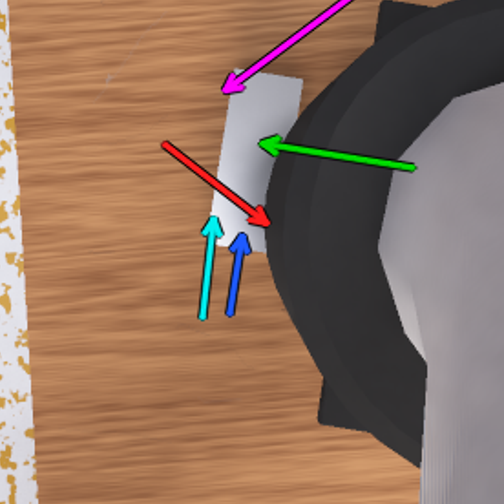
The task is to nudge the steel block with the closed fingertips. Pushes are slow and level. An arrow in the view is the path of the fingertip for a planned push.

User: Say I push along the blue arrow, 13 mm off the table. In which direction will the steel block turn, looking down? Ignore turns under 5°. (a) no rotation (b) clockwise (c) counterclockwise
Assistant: a
